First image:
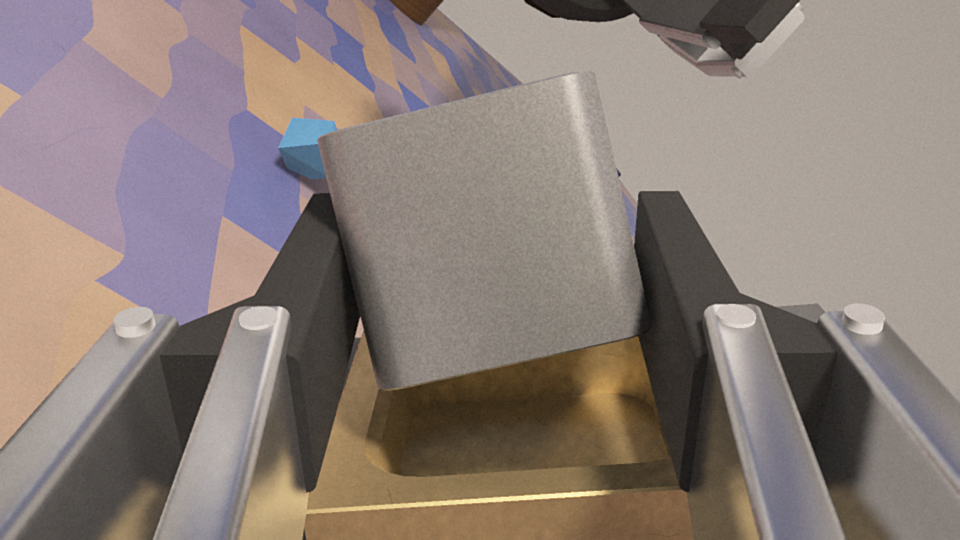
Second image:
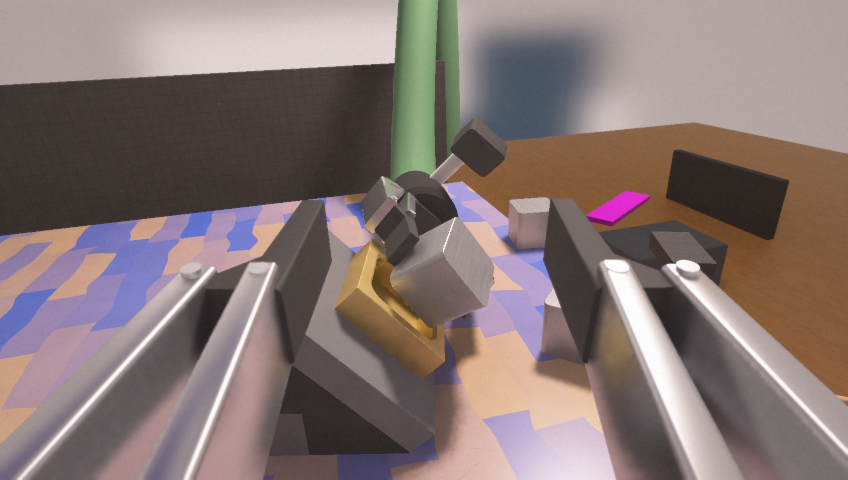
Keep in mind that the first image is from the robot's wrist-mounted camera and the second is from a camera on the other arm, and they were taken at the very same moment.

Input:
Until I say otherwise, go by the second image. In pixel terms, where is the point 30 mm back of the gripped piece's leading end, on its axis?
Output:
(458, 265)
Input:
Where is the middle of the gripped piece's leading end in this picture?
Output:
(418, 284)
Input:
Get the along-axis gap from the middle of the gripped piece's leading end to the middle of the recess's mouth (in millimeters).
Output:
9.6 mm
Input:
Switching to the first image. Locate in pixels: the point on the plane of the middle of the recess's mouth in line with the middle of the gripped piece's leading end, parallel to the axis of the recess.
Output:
(520, 391)
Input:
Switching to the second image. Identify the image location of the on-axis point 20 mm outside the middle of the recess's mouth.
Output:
(429, 274)
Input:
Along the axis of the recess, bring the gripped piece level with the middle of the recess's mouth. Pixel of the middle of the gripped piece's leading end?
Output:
(408, 293)
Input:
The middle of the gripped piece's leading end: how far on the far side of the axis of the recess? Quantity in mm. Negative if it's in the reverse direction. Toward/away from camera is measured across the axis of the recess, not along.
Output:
+2.9
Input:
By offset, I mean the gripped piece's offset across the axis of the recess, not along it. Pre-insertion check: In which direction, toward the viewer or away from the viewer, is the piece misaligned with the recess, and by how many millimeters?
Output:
Away from the viewer, 2.9 mm
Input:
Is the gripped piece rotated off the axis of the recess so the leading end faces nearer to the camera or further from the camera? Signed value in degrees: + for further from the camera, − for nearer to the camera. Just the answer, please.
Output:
+13
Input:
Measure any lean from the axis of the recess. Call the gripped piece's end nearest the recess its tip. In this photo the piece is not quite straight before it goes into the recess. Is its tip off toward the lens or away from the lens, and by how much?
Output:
Away from the lens, 13°
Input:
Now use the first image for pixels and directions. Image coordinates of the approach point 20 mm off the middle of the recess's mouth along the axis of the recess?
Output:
(518, 277)
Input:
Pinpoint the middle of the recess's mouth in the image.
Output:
(526, 383)
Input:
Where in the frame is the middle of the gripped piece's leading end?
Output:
(516, 341)
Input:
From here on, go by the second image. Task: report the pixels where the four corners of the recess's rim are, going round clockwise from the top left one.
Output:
(380, 251), (434, 299), (434, 342), (371, 289)
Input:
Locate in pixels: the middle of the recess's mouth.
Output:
(406, 294)
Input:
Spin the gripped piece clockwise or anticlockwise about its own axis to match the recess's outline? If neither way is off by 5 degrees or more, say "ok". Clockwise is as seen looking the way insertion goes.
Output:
ok
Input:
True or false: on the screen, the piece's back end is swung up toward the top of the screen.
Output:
False
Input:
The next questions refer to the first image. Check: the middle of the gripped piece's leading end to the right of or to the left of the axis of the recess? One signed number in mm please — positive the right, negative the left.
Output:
-1.3
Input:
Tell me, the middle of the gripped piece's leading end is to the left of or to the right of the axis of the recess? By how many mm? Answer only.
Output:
left, 1.3 mm
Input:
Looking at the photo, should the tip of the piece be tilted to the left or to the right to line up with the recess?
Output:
To the left.
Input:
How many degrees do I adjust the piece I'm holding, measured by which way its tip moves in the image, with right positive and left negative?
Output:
-8°
